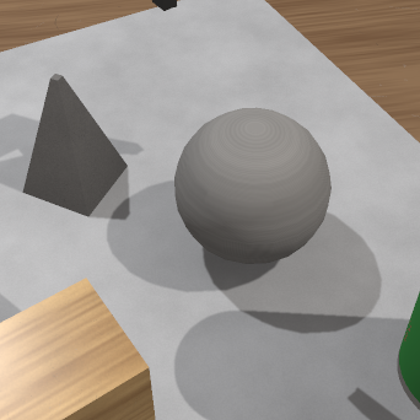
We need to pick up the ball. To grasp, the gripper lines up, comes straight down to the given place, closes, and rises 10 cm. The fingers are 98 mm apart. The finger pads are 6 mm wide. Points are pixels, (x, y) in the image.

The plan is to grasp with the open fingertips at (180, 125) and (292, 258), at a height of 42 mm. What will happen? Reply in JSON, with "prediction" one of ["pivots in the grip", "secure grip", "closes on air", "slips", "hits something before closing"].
{"prediction": "secure grip"}
